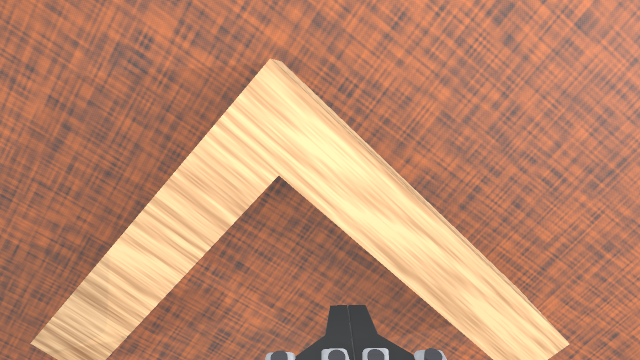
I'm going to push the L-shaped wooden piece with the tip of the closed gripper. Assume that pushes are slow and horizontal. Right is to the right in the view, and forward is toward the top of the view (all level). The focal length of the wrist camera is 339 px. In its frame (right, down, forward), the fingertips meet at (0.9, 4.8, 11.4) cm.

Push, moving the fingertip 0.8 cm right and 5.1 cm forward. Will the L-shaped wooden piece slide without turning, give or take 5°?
No
